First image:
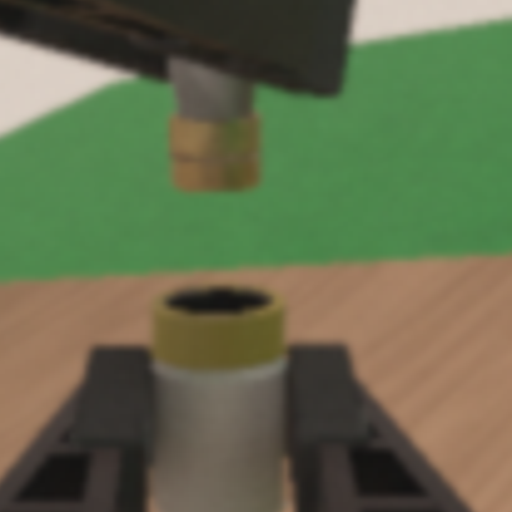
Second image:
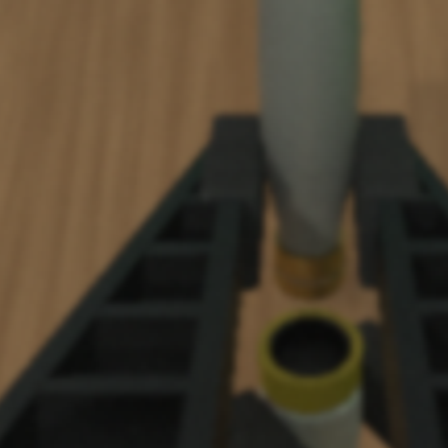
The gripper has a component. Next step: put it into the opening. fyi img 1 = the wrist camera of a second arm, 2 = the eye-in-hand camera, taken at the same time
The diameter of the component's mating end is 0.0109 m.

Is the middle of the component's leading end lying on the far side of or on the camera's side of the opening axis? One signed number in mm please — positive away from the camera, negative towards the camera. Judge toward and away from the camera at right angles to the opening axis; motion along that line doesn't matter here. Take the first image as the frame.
0.0
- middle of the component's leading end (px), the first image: (216, 184)
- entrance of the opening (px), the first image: (218, 300)
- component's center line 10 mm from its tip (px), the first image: (215, 101)
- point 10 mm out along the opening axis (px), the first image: (217, 220)
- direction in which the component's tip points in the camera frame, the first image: [0.01, 0.99, 0.17]
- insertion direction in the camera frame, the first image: [0.01, 0.99, 0.17]
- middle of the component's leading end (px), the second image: (309, 277)
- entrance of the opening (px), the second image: (309, 345)
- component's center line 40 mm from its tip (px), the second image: (309, 59)
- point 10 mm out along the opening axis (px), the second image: (309, 298)
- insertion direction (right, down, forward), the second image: [-0.01, 0.87, 0.50]
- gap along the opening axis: 14.4 mm
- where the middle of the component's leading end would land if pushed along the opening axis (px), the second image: (309, 345)
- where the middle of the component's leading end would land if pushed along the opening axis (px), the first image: (218, 300)
